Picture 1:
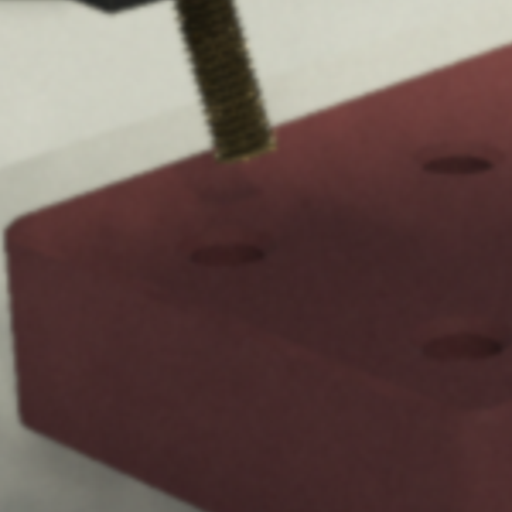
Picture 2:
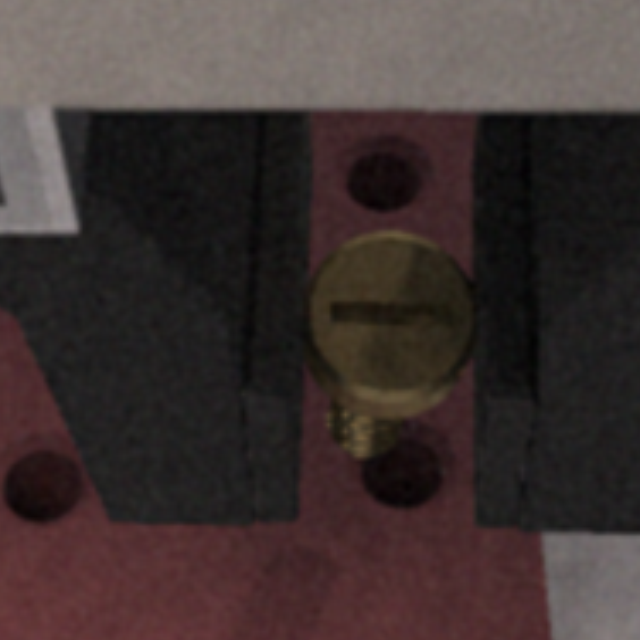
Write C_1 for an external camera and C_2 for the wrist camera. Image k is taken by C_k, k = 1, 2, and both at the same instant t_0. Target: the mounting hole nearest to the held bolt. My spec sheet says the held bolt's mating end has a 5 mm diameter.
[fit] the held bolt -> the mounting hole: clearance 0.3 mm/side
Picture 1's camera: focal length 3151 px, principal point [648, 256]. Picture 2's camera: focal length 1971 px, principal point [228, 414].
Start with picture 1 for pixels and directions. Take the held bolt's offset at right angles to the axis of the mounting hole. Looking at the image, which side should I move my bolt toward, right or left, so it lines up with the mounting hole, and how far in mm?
Left, 1.9 mm

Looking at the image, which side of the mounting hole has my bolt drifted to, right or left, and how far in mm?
Right, 1.9 mm

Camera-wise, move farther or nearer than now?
Nearer

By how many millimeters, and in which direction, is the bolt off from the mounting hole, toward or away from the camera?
1.7 mm away from the camera

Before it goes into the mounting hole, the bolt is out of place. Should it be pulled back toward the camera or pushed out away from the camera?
Pulled back

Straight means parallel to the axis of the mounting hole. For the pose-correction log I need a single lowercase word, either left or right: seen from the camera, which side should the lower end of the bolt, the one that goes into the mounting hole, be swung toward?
left

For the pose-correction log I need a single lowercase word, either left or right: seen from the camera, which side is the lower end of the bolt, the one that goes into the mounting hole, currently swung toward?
right

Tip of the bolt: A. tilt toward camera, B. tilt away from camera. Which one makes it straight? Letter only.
B

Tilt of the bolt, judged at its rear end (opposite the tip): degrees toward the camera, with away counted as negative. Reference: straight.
-11.0°

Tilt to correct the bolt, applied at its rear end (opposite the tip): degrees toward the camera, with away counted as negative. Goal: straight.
11.0°
